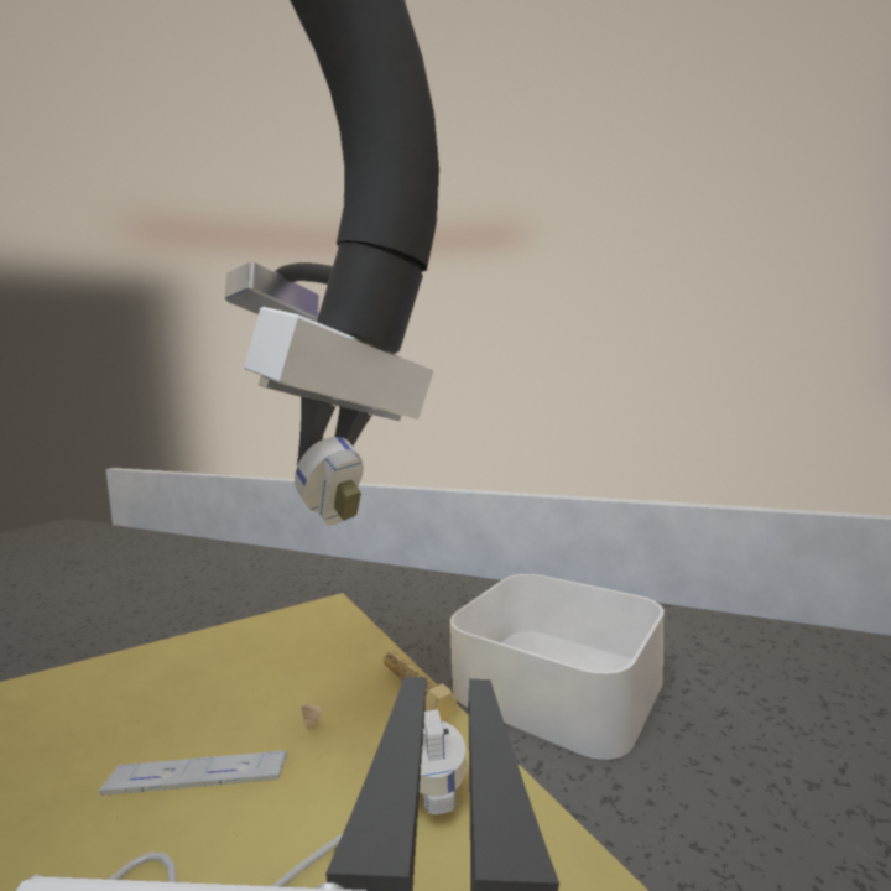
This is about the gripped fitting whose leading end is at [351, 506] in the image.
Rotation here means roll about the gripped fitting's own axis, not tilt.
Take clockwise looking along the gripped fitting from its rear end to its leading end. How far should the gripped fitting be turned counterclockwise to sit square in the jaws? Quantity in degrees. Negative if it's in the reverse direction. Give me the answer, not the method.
26
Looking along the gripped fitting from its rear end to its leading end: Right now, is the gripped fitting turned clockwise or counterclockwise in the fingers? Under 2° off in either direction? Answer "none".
clockwise
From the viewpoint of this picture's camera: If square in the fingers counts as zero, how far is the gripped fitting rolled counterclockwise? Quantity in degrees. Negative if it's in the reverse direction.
26
